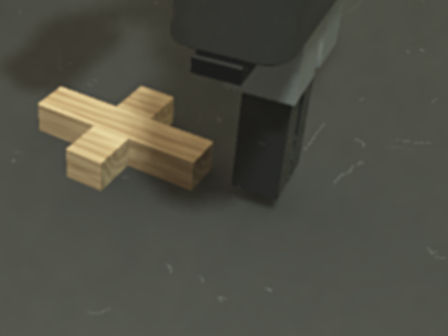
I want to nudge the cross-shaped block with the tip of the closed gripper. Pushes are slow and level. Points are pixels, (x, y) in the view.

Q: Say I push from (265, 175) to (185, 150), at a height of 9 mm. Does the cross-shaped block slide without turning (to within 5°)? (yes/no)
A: yes
